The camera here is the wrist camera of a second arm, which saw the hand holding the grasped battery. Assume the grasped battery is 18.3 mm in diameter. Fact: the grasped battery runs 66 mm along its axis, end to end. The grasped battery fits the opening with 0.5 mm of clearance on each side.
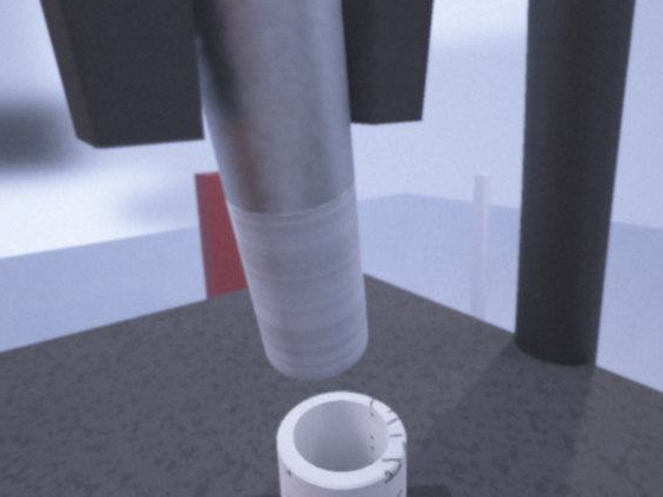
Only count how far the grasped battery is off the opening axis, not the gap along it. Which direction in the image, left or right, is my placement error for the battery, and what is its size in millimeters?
Left, 3.9 mm
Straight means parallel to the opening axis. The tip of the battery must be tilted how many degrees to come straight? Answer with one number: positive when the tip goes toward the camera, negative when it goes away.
+16.7°
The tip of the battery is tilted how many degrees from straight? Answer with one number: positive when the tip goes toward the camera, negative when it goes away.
-16.7°
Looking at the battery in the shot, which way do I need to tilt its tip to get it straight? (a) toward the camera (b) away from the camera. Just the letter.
a
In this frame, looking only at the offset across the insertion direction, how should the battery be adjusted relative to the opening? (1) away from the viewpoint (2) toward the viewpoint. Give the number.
1
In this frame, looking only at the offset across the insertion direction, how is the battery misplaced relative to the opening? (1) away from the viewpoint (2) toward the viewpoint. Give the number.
2
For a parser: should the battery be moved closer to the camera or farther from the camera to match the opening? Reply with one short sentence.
It should be moved farther from the camera.
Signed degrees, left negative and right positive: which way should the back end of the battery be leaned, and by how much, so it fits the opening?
+4.3°
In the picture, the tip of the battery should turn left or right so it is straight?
left
